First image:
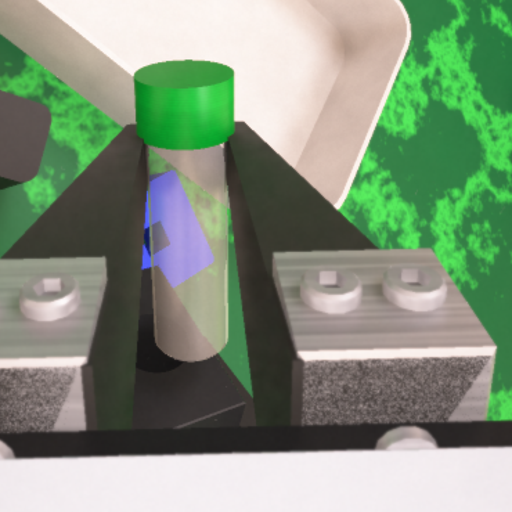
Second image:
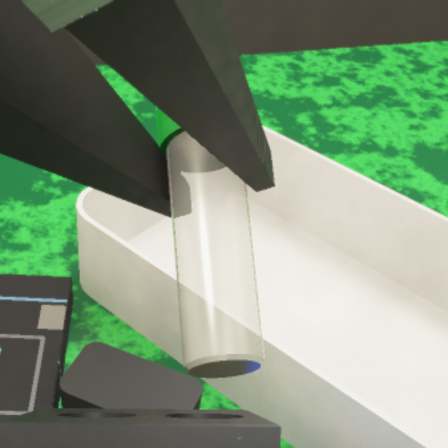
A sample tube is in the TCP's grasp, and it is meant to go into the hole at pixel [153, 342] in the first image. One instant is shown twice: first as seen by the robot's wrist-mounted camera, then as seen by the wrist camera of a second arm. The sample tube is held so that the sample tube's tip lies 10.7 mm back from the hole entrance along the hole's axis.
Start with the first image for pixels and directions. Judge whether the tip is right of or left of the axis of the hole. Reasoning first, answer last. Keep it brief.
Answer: Tip at (191, 339), hole at (153, 342)
Gap along the axis ≈ 10.7 mm
Pushed straight in, it lands at (184, 369)
Its miss has a component of 35.7 px right
Scale that way ≈ 4.04 px/mm
Offset = 35.7 / 4.04 = 8.8 mm
So: right

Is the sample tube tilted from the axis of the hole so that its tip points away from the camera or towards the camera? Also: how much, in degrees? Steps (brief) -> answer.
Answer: If it were straight, the sample tube would be seen about 43° from end-on
It's seen about 52° from end-on
Its tail end leans 52 - 43 = 9° away from the camera, so its tip points towards the camera
So: towards, 9 degrees

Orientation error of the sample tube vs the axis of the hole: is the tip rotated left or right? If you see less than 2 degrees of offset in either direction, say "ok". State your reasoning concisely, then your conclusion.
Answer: Tip at (191, 339)
50 mm back along its center line: (185, 142)
If it were straight, that would be at (231, 165)
The difference has a component of 49.6 px left
At about 4.84 px/mm, that's 49.6 / 4.84 = 10.2 mm
Its tail end leans asin(10.2 / 50) = 12° that way, so its tip points right
So: right

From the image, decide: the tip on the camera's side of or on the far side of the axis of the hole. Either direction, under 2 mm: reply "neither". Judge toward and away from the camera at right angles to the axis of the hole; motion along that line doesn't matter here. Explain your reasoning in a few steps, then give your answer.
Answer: The first image: tip at (191, 339), hole at (153, 342)
The second image: tip at (224, 369), hole at (203, 415)
Let g be the gap along the axis, d the offset away from the first image's camera, and s the offset to the right in the first image
s ≈ 8.8 mm
In the first image it looks 2.4 mm out along the axis: 0.67 g + 0.75 d - 0.03 s = 2.4
In the second image it looks 10.0 mm out along the axis: 1.0 g + 0.06 d - 0.04 s = 10.0
Solving: g = 10.7 mm, d = -6.0 mm
So: camera's side
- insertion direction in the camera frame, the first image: [-0.15, 0.87, 0.48]
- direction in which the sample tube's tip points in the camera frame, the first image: [0.03, 0.95, 0.31]
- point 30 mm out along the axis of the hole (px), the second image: (205, 284)
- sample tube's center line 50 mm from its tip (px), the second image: (205, 158)
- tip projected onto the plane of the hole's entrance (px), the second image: (223, 419)

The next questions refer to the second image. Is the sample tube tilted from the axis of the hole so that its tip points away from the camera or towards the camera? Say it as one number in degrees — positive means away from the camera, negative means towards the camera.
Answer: -14

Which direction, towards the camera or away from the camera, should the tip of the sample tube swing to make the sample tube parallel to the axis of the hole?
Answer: away
